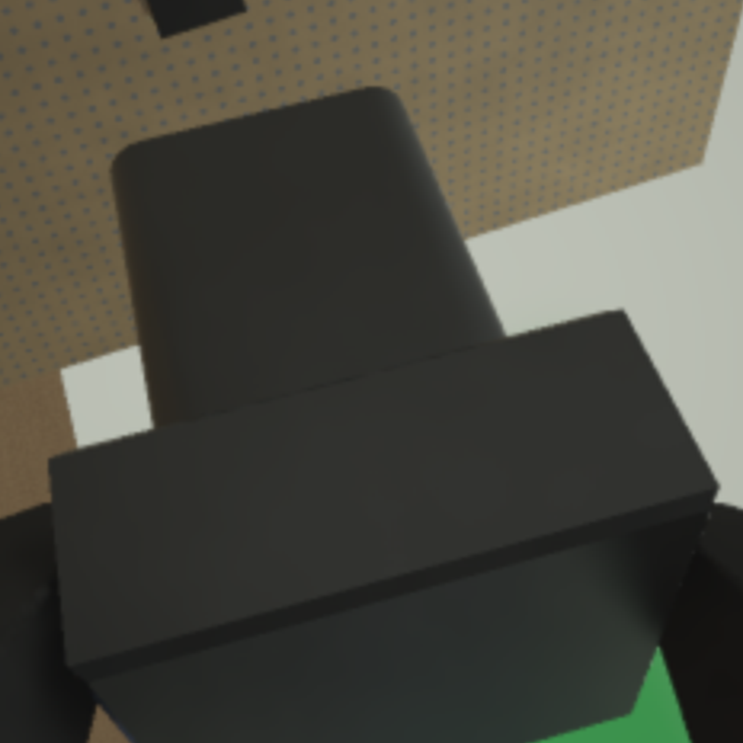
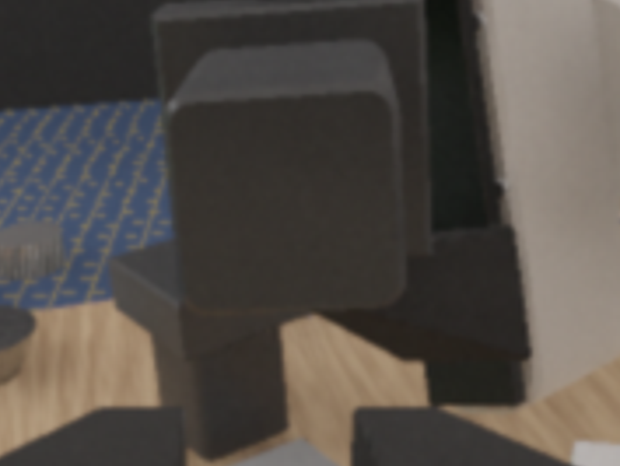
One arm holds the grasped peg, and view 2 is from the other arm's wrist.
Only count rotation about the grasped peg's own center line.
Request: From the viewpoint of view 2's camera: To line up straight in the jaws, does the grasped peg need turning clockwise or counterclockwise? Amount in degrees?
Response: 5 deg counterclockwise
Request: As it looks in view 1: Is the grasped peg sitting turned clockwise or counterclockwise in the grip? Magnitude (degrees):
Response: 5 deg counterclockwise
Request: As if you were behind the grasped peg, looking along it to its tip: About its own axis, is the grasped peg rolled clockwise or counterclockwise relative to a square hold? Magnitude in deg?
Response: 5 deg counterclockwise
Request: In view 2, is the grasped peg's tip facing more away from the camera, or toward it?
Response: Toward
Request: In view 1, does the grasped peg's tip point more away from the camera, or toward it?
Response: Away
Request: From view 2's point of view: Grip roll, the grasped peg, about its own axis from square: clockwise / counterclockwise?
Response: Clockwise
